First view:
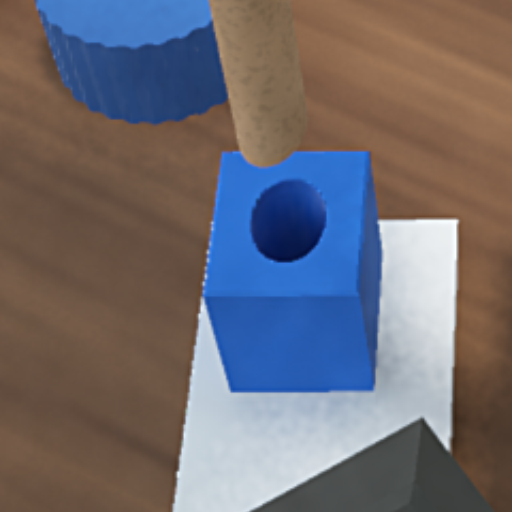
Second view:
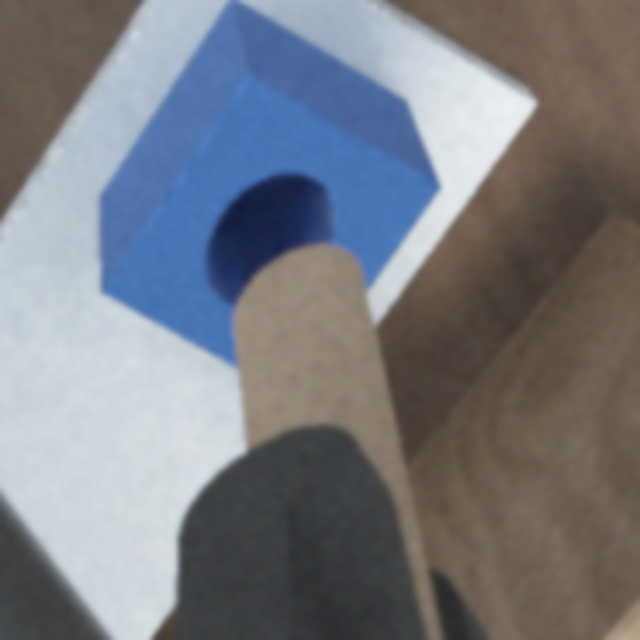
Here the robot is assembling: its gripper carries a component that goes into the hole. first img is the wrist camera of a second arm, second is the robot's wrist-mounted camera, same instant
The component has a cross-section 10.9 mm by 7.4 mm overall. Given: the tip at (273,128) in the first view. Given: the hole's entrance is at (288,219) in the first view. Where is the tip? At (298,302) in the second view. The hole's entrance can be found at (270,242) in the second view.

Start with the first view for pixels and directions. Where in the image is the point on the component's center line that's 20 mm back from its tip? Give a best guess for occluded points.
(252,12)

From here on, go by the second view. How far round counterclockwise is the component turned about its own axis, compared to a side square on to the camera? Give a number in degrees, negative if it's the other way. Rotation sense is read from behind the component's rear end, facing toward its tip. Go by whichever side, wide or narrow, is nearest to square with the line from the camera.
35.7

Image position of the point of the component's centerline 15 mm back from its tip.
(314,408)

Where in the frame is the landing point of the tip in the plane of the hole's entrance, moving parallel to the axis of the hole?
(281,225)

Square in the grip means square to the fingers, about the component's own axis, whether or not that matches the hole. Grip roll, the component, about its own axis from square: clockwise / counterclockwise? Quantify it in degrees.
counterclockwise, 13.6°

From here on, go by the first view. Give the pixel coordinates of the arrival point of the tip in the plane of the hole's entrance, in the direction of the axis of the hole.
(289,208)

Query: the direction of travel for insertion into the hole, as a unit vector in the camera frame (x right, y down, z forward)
[0.00, 0.59, 0.81]

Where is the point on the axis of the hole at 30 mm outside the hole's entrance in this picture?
(253,46)

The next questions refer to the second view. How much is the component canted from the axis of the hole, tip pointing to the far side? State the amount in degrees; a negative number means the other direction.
-4.0

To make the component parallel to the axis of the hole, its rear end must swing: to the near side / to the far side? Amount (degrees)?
near side, 4.0°

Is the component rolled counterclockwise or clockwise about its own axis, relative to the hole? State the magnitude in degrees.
clockwise, 12.8°

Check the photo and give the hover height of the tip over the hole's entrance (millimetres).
14.8 mm

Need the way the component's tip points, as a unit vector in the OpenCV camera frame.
[0.00, -0.43, 0.90]

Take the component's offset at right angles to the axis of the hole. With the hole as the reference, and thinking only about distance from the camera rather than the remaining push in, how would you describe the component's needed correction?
Further from the camera

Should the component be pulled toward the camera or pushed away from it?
pushed

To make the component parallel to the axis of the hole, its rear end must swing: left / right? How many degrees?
right, 1.5°
